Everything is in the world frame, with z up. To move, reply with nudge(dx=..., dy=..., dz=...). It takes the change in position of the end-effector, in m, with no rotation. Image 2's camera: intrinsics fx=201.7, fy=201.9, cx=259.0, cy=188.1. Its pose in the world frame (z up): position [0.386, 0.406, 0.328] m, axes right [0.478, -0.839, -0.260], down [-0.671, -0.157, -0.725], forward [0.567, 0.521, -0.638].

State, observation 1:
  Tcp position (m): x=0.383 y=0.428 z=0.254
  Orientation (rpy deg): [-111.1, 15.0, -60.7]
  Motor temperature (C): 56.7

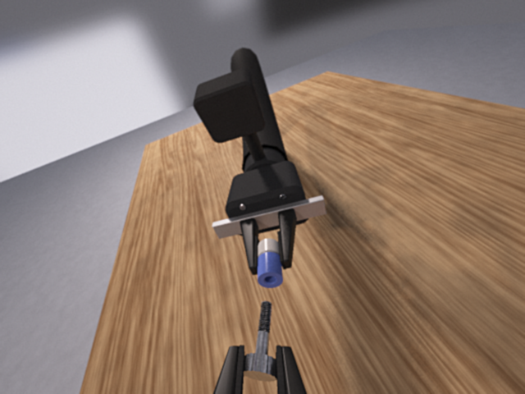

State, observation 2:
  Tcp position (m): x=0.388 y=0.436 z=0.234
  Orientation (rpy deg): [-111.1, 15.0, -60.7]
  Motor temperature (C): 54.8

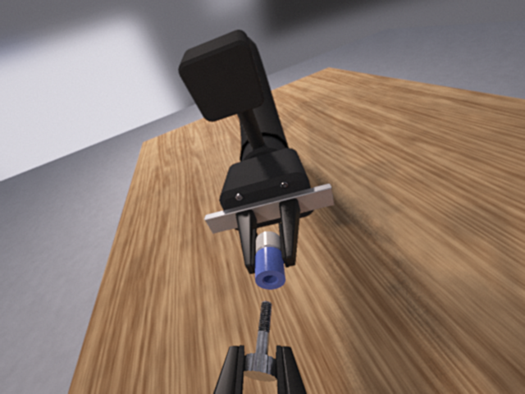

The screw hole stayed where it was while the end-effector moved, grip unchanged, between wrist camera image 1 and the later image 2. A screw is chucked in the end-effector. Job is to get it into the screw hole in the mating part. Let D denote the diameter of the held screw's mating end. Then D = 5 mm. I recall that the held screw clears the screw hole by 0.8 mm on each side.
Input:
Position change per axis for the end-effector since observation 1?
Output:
x=0.005 y=0.008 z=-0.020
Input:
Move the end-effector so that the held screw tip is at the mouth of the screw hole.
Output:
nudge(dx=0.010, dy=0.004, dz=-0.003)
